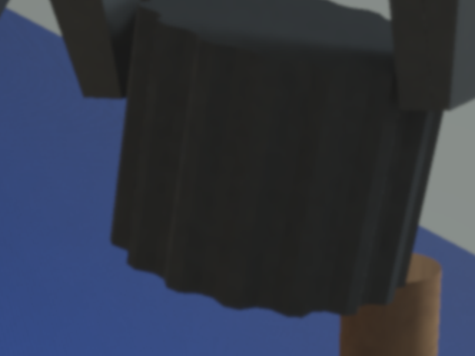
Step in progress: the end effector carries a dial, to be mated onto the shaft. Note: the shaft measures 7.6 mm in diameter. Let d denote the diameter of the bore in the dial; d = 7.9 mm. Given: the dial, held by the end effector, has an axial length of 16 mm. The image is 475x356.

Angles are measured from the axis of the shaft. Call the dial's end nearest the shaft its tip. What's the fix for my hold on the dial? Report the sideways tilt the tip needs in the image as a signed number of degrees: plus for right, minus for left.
9°

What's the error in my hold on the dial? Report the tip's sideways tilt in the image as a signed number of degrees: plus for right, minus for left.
-9°

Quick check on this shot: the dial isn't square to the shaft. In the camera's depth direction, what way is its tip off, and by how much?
Away from the camera, 3°

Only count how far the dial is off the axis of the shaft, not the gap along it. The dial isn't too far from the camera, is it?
No, it isn't.

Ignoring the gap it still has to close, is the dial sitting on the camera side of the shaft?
Yes

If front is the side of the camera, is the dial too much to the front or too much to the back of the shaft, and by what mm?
Too much to the front, 5.5 mm.

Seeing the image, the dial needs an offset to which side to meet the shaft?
The right

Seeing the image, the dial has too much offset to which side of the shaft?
The left

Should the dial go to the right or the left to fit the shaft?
It should go to the right.
